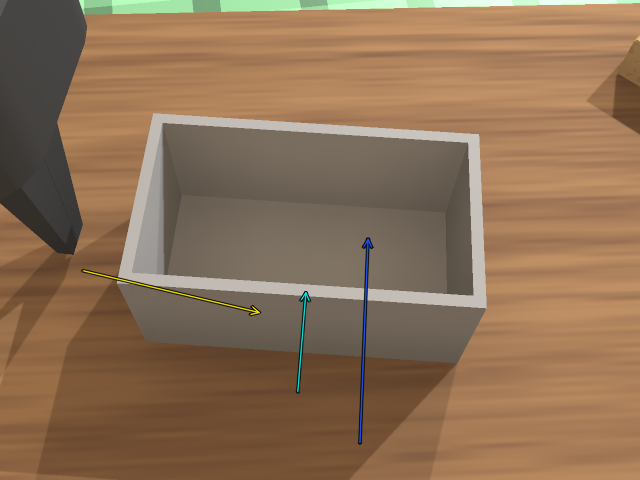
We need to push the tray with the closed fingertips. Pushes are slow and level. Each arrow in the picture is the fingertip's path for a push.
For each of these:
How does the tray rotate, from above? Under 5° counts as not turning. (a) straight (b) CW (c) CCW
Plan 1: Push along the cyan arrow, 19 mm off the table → a
